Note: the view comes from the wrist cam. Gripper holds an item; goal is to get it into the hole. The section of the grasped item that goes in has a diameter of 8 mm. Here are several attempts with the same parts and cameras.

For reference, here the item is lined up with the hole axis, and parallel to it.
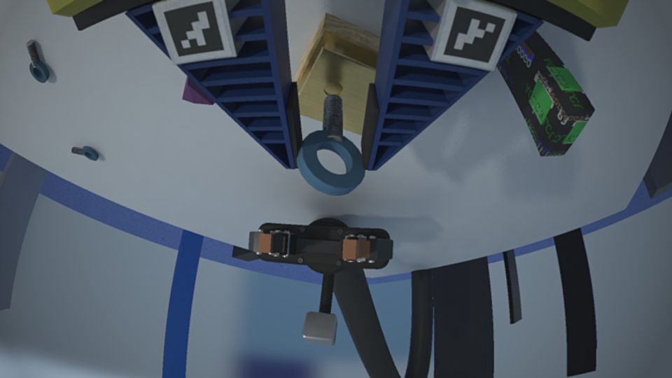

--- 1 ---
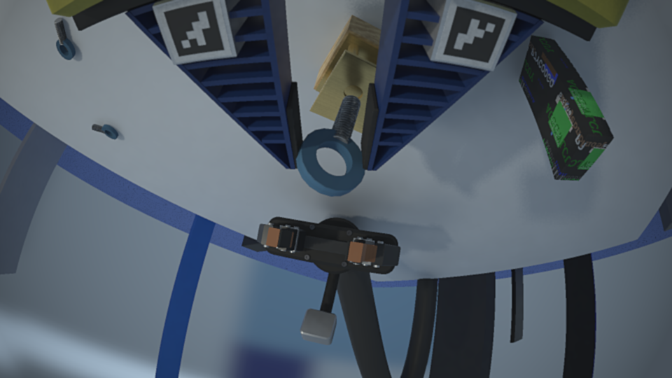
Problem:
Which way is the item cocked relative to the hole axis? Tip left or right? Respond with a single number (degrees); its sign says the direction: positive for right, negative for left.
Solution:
7
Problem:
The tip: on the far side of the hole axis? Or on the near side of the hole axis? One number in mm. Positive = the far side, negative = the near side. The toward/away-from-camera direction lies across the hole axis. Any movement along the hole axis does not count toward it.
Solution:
-1.3
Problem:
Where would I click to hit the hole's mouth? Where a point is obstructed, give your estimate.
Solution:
(353,92)
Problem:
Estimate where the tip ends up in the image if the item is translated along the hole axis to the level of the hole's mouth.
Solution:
(353,90)

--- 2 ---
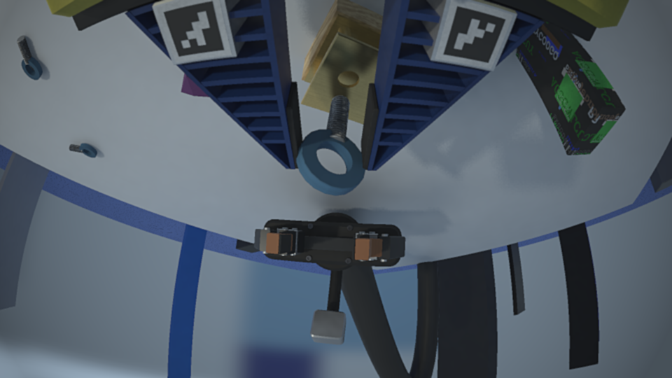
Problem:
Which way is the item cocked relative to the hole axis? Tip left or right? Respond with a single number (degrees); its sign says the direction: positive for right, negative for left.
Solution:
5
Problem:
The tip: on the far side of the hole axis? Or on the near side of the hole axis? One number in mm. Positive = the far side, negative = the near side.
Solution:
10.7
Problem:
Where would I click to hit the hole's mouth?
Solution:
(348,79)
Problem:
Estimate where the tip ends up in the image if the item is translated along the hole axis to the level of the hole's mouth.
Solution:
(340,99)
